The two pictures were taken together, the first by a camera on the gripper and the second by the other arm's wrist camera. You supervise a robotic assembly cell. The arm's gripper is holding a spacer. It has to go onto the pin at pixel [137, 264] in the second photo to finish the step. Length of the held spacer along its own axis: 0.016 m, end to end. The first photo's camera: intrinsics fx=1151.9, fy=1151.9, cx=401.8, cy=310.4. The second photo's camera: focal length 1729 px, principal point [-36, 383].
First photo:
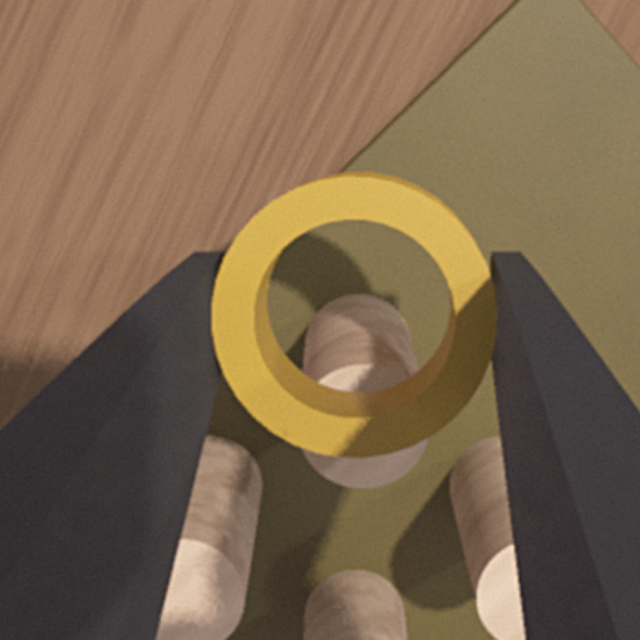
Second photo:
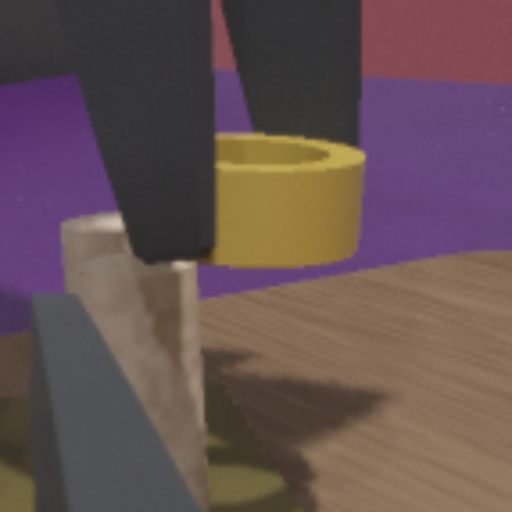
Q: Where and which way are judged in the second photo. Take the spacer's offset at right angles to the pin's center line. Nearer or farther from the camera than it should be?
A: nearer
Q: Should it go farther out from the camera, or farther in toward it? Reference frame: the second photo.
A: Farther out from the camera, 12.1 mm.
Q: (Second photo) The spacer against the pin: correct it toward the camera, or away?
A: away
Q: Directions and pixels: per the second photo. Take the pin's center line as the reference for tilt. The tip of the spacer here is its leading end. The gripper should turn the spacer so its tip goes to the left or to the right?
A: So the tip goes to the right.
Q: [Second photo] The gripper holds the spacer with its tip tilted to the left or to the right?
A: The tip is tilted to the left.
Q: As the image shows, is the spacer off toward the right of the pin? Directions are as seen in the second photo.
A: Yes
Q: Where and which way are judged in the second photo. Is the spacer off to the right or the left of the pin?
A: It's off to the right.
